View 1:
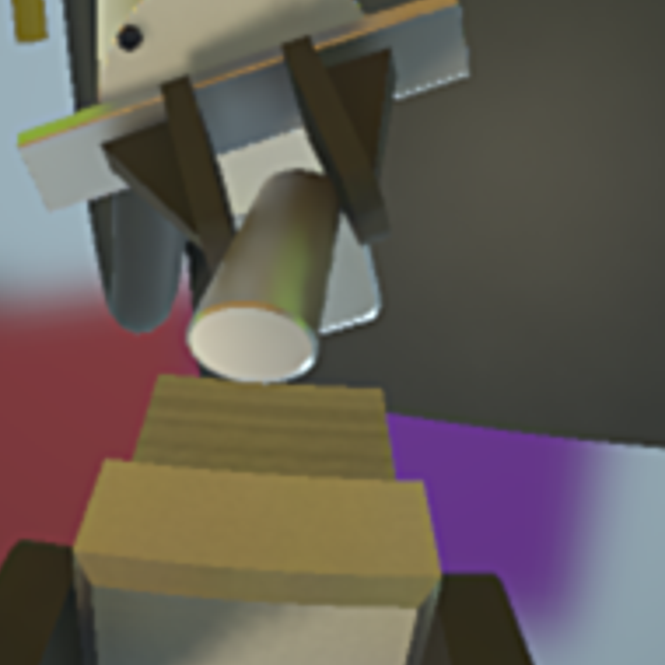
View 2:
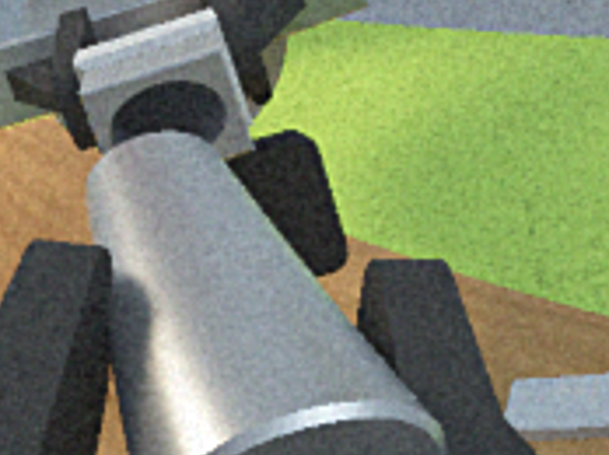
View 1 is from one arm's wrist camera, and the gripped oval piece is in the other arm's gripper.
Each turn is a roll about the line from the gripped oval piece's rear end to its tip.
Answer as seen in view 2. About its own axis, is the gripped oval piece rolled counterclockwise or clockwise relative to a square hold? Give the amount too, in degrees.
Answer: counterclockwise, 20°
